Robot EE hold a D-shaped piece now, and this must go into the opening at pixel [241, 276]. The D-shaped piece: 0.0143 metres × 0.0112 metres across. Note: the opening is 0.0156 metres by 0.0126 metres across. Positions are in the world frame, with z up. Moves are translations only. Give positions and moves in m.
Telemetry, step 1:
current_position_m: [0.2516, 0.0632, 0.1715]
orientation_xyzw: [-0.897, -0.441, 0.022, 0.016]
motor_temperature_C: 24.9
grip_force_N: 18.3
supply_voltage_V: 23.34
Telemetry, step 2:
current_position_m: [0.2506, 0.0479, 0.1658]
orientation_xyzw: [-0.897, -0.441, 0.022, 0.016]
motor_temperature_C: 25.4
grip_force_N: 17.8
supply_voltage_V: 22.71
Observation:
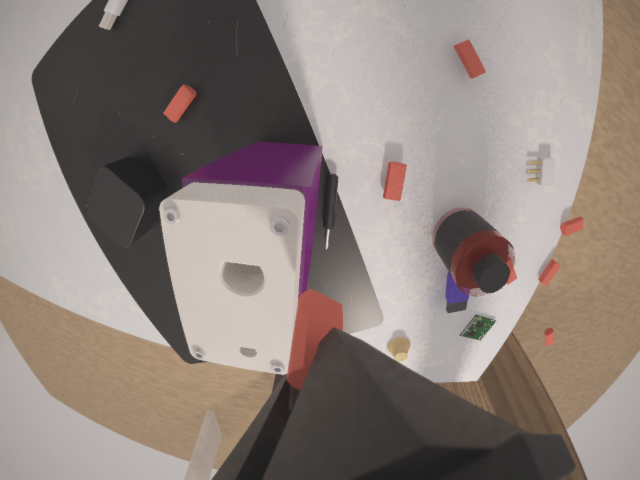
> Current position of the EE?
[0.2506, 0.0479, 0.1658]
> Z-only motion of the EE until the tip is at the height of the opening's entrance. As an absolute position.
[0.2506, 0.0479, 0.1587]
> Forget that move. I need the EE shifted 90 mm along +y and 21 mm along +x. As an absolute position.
[0.2716, 0.1379, 0.1658]
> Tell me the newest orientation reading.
[-0.897, -0.441, 0.022, 0.016]
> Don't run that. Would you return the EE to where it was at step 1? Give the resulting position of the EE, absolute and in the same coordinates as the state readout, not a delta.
[0.2516, 0.0632, 0.1715]
